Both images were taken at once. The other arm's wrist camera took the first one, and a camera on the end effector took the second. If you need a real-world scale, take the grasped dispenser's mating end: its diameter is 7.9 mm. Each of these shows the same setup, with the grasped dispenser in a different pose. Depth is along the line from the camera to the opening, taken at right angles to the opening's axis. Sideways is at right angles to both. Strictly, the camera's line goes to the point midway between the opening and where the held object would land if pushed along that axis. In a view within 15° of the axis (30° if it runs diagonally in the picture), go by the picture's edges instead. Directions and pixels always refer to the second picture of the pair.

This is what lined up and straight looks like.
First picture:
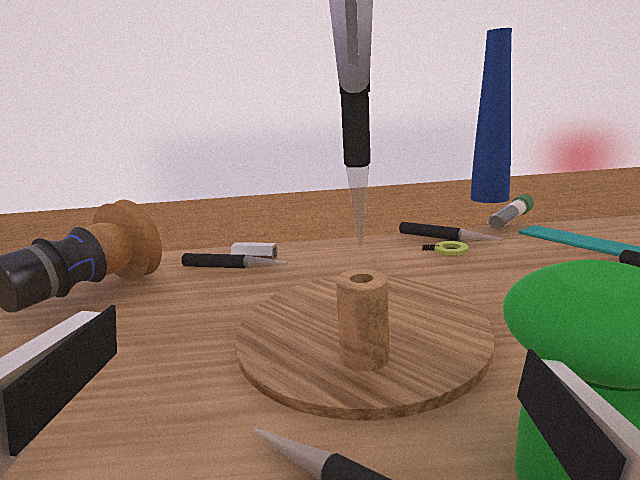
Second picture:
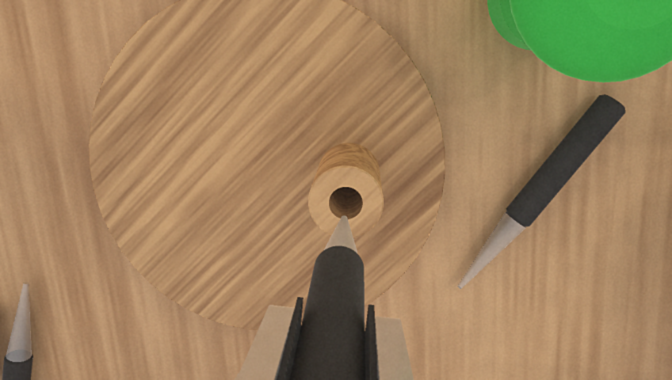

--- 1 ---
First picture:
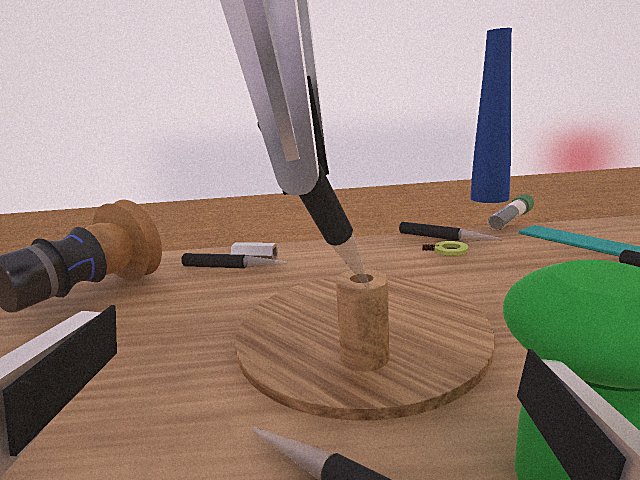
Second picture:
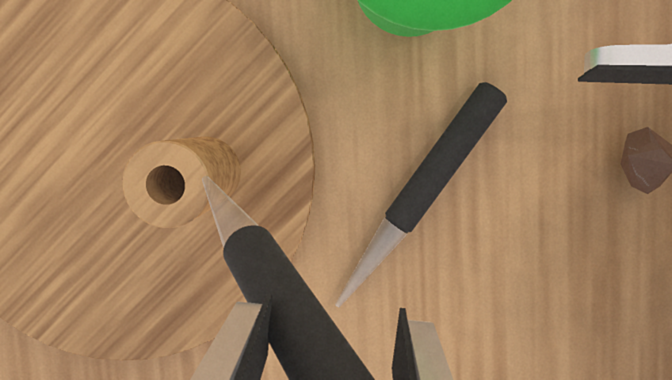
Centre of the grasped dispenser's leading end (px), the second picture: x=205, y=179
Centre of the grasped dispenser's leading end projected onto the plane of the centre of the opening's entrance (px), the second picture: x=206, y=178

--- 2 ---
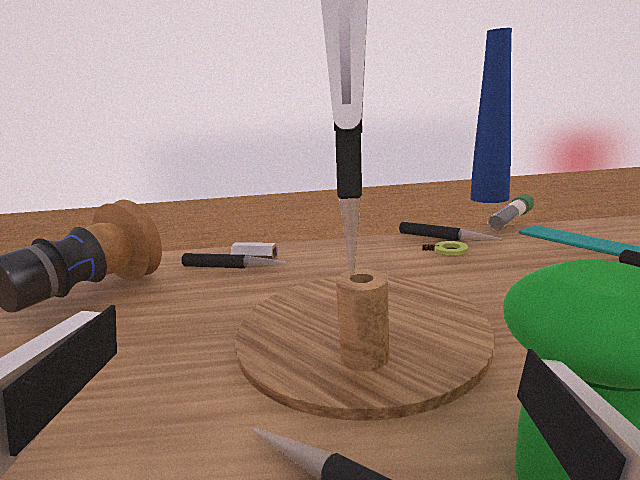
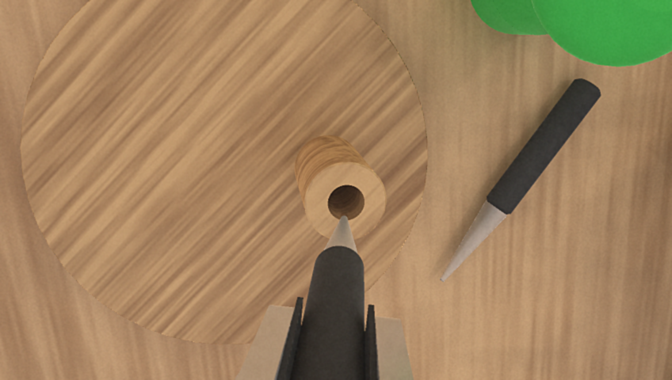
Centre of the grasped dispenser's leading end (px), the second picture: x=344, y=218
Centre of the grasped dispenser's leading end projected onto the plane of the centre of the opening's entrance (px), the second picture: x=343, y=217
